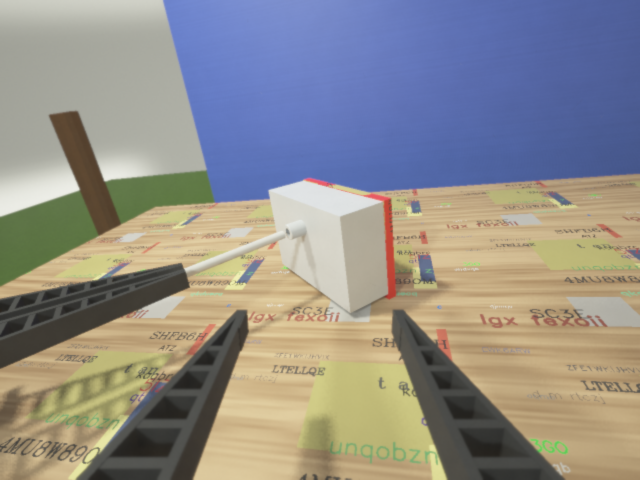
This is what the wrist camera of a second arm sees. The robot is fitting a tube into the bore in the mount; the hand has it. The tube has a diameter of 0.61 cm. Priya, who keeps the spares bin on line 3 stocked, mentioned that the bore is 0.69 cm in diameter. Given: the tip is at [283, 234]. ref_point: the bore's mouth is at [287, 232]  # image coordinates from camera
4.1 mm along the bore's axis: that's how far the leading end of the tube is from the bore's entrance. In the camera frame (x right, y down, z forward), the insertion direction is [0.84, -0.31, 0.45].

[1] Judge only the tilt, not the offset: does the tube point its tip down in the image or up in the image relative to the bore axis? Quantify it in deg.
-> up, 2.5°

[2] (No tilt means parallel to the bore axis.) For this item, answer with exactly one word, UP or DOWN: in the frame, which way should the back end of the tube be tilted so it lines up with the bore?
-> UP
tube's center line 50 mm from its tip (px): [220, 259]
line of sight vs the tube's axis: 63.9°
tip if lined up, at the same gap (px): [283, 234]
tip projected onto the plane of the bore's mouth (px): [288, 232]
